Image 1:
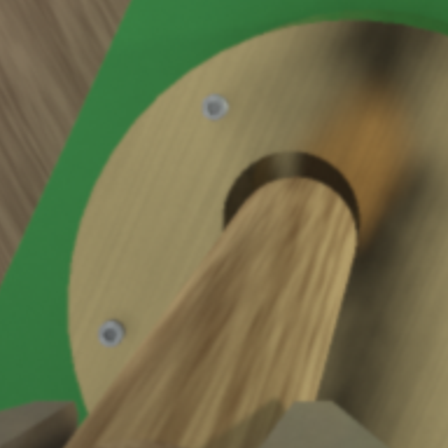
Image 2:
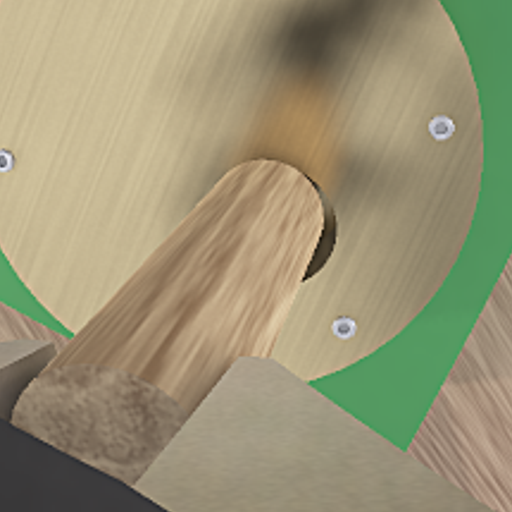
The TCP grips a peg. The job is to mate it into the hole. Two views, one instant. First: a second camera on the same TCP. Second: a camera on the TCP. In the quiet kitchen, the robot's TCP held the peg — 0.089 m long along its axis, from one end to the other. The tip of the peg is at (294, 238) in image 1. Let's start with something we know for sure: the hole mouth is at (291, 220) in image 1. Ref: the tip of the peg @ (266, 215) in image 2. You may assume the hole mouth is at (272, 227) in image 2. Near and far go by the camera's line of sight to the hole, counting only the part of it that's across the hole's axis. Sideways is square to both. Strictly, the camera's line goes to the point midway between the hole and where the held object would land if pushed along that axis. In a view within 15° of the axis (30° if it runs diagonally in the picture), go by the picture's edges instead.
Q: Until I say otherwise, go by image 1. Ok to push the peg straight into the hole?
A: No. Swing the peg's rear end 2° left, pivoting on its leading end. Shift the peg 2.8 mm up in the image. Then guide it straight in.
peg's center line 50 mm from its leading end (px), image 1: (234, 364)
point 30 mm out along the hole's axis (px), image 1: (251, 280)
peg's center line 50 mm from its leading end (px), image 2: (200, 316)
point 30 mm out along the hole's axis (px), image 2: (247, 282)
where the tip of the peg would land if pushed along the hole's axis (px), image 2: (267, 212)
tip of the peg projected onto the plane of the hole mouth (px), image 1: (296, 236)
